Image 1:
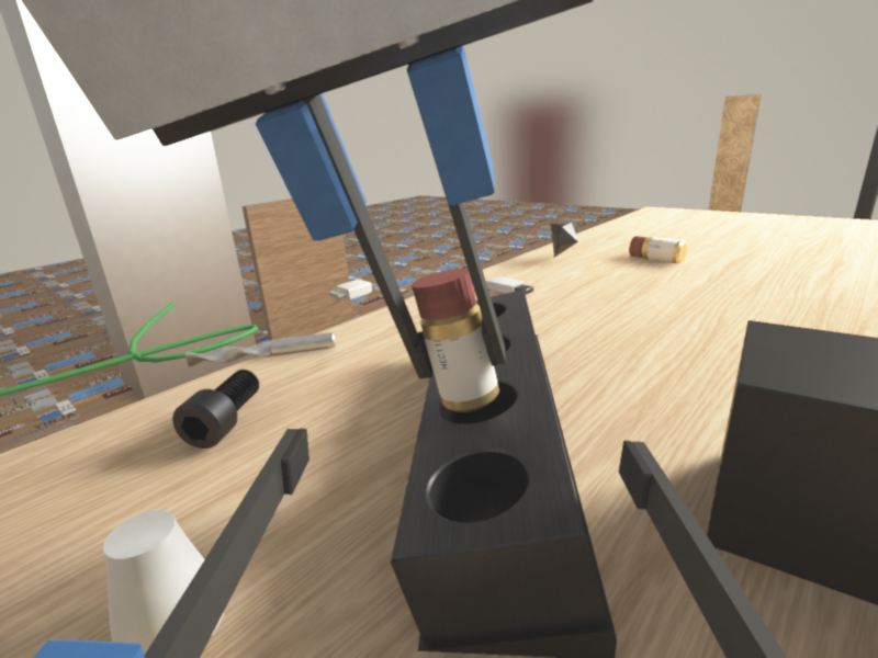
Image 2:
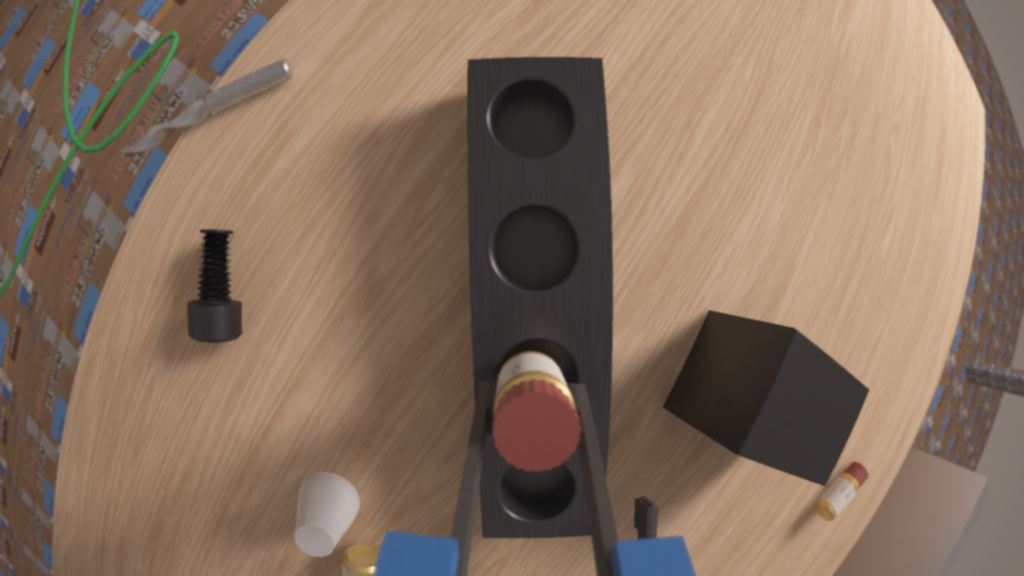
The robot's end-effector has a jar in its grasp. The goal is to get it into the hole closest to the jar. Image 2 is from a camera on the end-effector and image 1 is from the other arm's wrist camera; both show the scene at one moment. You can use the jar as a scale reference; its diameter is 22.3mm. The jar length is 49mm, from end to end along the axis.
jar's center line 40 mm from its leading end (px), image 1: (446, 302)
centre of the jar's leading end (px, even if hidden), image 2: (530, 381)
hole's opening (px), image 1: (478, 399)
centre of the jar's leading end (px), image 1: (471, 399)
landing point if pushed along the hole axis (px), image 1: (471, 400)
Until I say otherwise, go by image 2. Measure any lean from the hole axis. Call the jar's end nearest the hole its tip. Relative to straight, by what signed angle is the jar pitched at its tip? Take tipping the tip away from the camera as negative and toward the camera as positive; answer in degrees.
-3°
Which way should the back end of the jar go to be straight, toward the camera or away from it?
Away from the camera, by 3°.
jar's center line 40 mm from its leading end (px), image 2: (535, 419)
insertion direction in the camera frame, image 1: [0.27, 0.90, 0.34]
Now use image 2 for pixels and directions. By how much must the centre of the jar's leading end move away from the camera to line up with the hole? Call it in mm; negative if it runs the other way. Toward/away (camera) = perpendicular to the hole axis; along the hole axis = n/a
0
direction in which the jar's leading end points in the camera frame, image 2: [0.01, -0.04, 1.00]
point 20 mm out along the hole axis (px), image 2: (539, 400)
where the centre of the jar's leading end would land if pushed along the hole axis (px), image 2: (530, 380)
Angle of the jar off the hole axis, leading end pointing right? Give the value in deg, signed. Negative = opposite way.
-1
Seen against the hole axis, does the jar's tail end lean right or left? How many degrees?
right, 1 degree
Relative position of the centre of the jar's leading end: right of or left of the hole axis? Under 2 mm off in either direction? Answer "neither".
left
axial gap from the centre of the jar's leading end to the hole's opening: 1 mm
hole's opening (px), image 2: (537, 380)
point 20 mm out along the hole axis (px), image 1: (465, 354)
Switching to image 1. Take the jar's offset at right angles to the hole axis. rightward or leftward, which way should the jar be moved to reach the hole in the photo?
rightward
